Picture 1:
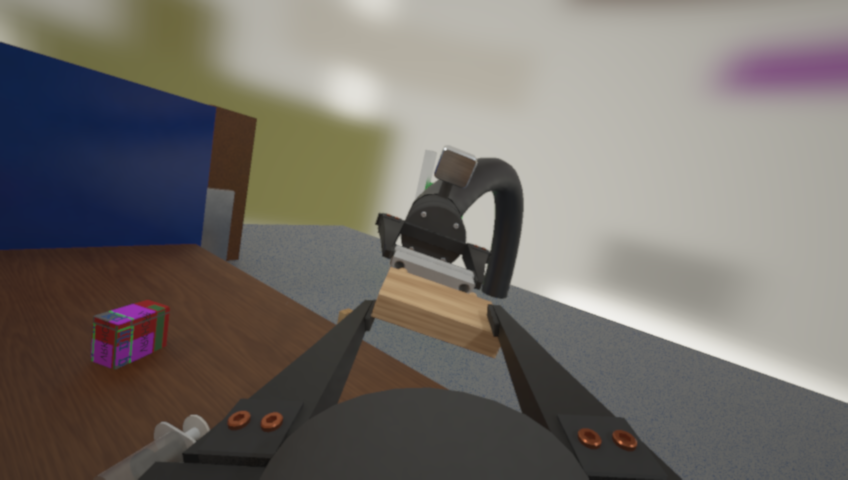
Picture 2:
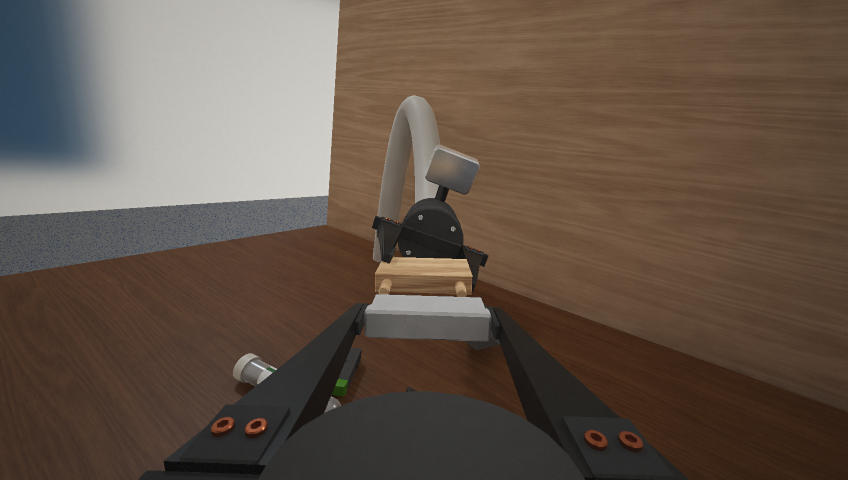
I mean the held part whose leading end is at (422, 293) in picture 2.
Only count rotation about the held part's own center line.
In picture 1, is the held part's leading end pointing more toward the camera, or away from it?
away

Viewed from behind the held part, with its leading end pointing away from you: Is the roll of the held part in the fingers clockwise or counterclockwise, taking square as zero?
clockwise

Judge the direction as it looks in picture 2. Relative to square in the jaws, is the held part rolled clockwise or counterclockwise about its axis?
counterclockwise

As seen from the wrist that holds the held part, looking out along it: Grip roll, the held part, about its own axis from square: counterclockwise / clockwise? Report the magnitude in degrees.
18.0 degrees clockwise
